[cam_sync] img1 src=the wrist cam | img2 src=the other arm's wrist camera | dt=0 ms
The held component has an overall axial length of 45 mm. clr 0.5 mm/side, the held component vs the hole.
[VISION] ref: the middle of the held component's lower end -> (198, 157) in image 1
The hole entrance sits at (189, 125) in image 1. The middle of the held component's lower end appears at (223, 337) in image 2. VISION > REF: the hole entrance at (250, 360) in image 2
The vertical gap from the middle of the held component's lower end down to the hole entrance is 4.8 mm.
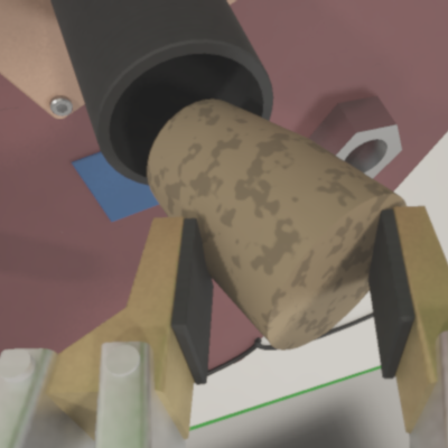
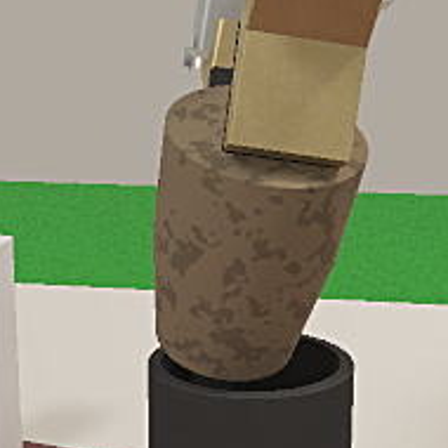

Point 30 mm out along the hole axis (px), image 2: (251, 208)
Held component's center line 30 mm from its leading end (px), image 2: (251, 204)
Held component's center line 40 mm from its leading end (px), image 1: (323, 263)
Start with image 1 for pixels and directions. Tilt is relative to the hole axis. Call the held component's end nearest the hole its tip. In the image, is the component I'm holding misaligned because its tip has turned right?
No
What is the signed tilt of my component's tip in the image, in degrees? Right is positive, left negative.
-20°
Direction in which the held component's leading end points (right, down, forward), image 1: [-0.65, -0.63, 0.43]
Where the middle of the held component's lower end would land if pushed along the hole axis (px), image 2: (223, 360)
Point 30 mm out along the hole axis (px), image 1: (237, 234)
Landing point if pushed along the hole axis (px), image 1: (192, 142)
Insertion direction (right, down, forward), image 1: [-0.37, -0.84, 0.39]
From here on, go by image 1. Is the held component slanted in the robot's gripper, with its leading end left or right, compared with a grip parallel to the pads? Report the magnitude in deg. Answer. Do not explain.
Left, 40°
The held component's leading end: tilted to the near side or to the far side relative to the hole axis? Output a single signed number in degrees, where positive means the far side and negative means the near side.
5
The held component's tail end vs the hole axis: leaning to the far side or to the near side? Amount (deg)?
Near side, 5°
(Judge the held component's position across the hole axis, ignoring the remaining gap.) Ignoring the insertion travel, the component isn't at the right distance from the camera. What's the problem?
It's too far from the camera.
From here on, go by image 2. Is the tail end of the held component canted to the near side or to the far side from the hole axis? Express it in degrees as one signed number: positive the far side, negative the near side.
-18
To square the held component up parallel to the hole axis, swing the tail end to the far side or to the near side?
Far side
